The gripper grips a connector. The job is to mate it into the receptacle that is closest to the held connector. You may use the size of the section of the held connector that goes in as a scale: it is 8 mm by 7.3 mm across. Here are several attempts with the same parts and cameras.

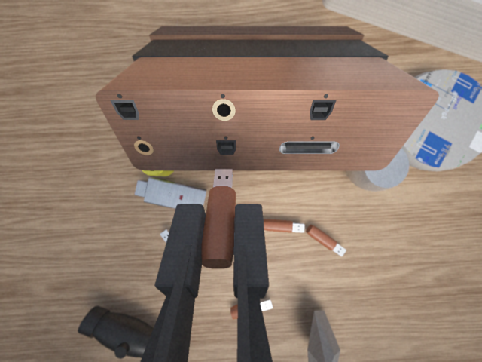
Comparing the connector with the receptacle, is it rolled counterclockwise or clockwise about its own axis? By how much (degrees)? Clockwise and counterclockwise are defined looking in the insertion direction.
0 degrees
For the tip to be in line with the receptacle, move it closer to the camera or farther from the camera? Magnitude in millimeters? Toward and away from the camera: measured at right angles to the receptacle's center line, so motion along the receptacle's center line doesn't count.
0.0 mm
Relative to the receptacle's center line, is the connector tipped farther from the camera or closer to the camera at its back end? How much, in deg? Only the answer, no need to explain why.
0 degrees
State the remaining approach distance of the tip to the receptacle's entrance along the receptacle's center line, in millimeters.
20.9 mm

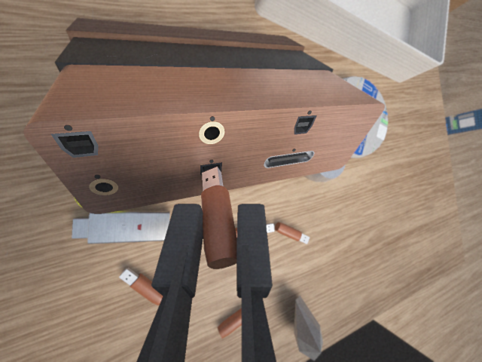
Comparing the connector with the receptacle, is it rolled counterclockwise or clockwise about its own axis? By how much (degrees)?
counterclockwise, 28 degrees
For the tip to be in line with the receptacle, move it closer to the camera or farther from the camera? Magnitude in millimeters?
farther, 1.6 mm
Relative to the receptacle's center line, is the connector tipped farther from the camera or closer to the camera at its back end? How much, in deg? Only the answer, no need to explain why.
closer, 2 degrees
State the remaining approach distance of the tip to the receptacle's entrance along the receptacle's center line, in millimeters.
3.7 mm

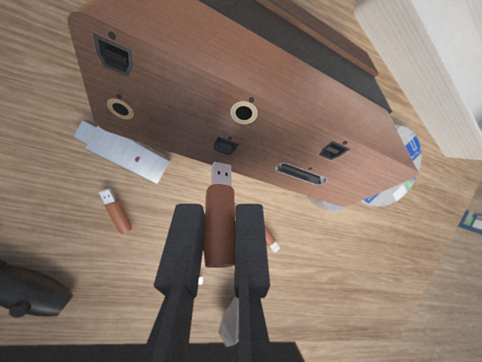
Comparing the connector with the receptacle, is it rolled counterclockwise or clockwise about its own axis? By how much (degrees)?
counterclockwise, 1 degree
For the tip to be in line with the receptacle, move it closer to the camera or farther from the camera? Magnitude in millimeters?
closer, 2.2 mm
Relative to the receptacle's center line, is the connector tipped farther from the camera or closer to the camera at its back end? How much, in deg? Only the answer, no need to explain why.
farther, 1 degree
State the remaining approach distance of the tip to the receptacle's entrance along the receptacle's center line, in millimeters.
11.1 mm

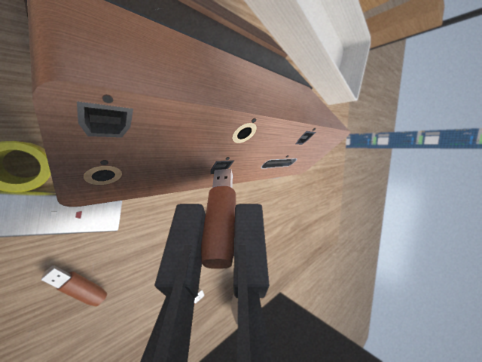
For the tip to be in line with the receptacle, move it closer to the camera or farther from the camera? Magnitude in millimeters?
closer, 2.7 mm
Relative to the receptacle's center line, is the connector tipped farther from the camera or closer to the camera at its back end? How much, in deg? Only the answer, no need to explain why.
closer, 23 degrees
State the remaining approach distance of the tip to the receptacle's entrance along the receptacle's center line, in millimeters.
2.8 mm
